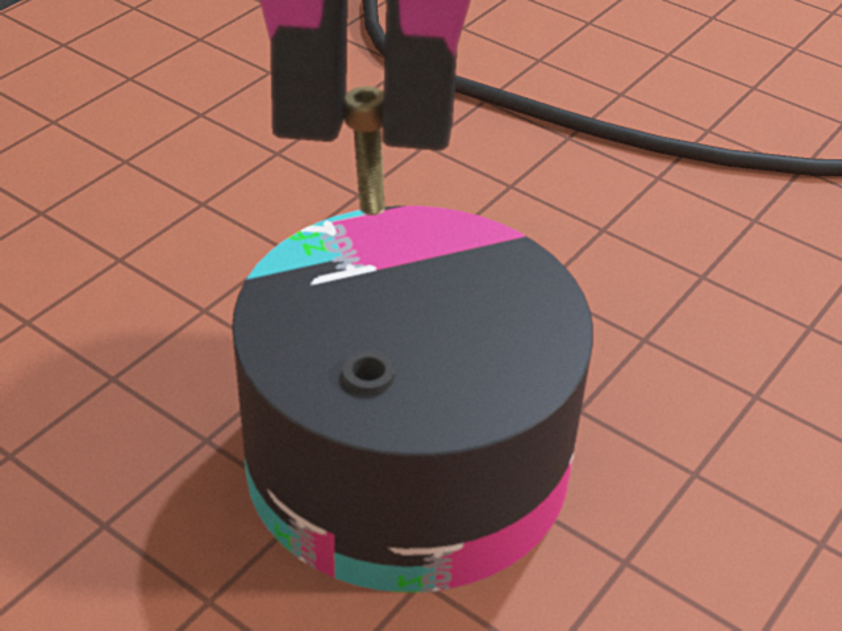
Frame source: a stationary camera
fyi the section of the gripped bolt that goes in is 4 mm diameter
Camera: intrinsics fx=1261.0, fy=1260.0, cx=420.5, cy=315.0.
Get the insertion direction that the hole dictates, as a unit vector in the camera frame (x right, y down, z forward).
[-0.03, 0.73, 0.69]
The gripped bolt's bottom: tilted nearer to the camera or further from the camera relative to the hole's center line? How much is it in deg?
0°
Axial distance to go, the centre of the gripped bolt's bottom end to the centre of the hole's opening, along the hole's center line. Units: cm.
3.08 cm
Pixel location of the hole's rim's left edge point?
[351, 368]
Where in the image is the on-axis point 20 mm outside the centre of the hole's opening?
[369, 278]
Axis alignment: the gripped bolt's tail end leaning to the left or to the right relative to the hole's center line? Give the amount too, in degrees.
left, 3°
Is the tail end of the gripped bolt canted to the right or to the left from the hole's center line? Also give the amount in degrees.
left, 3°
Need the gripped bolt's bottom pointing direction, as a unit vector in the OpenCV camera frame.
[0.03, 0.73, 0.68]
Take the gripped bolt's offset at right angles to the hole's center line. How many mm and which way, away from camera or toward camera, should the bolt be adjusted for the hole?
3.7 mm toward the camera.
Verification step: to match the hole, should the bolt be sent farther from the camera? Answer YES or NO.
NO
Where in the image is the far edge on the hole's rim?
[368, 356]
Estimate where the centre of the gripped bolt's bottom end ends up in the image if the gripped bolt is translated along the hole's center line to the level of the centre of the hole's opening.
[371, 352]
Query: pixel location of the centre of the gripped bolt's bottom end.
[372, 208]
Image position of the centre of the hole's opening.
[368, 368]
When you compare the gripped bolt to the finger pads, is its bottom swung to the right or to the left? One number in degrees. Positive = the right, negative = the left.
3
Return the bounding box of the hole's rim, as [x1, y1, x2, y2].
[351, 356, 385, 381]
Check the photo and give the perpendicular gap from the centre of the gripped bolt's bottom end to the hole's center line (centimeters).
0.37 cm
